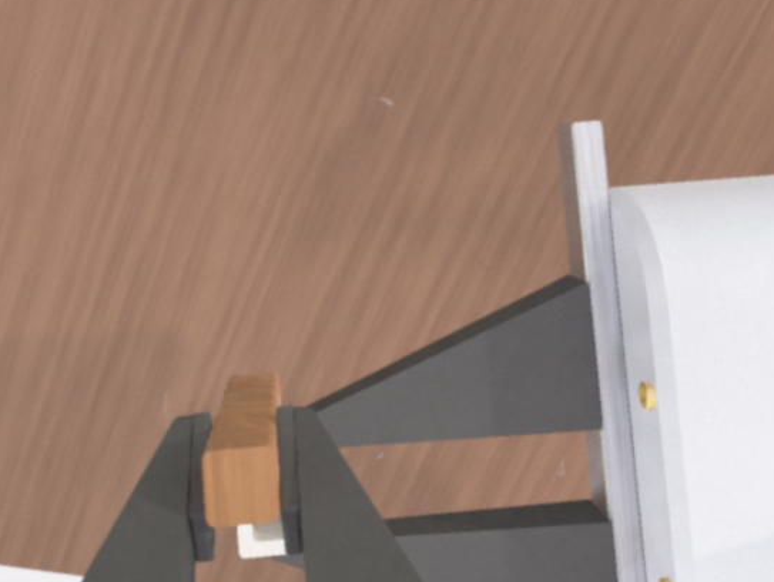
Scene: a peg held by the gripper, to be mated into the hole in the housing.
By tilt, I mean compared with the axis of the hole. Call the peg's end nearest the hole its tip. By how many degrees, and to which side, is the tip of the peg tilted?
2° to the right
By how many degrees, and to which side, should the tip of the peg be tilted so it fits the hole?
2° to the left
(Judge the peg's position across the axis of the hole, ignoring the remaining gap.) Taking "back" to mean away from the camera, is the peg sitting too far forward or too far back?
too far forward
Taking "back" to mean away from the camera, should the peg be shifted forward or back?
back
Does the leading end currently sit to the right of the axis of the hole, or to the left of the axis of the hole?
Left
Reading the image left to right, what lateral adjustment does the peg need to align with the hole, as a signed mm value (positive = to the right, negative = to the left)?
+2.4 mm
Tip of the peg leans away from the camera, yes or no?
Yes
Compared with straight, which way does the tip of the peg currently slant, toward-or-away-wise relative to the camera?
Away from the camera
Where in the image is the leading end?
(254, 400)
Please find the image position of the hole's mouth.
(273, 518)
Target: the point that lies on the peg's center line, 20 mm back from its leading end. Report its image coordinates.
(249, 434)
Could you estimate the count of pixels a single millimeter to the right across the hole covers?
5.6
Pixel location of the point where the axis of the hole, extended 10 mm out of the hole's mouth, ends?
(274, 539)
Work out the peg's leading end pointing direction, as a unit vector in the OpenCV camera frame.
[0.00, 0.11, 0.99]
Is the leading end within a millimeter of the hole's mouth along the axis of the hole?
No
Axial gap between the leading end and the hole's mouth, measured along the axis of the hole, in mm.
38.7 mm
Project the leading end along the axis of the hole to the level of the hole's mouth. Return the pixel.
(255, 348)
